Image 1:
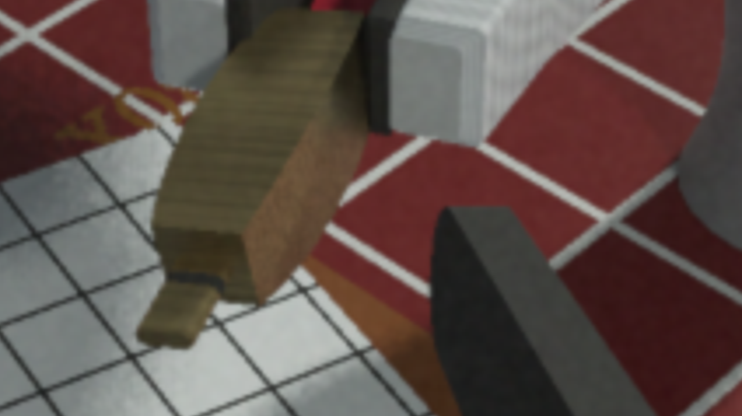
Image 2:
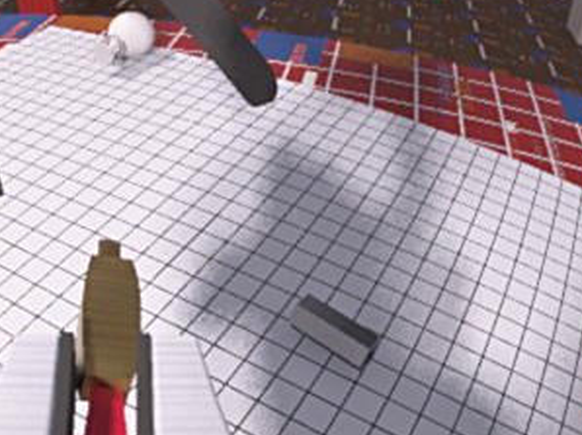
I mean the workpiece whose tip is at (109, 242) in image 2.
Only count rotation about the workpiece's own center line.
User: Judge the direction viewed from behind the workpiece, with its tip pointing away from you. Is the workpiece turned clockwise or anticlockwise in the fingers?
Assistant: clockwise
